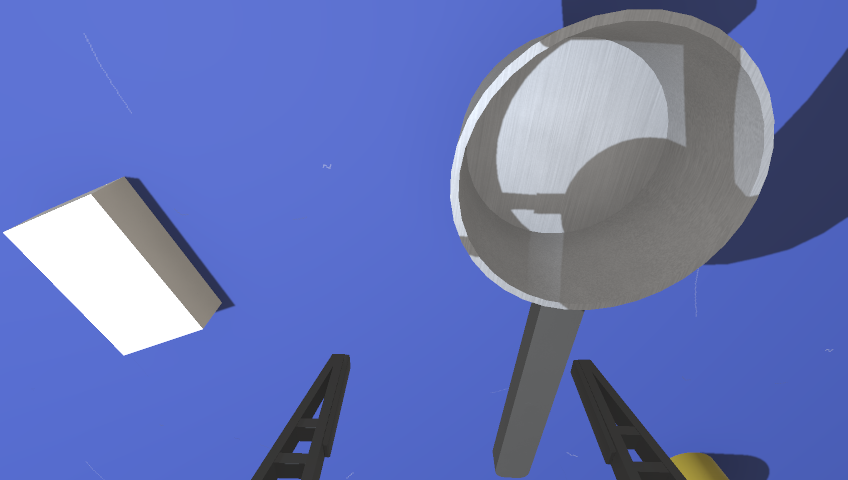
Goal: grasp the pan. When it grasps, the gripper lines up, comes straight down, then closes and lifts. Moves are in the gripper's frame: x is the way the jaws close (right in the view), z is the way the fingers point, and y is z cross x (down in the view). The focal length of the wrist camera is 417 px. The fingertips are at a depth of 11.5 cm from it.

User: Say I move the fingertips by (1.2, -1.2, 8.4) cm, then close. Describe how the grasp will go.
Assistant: It swings in the fingers, since they grip too far from its center of mass.
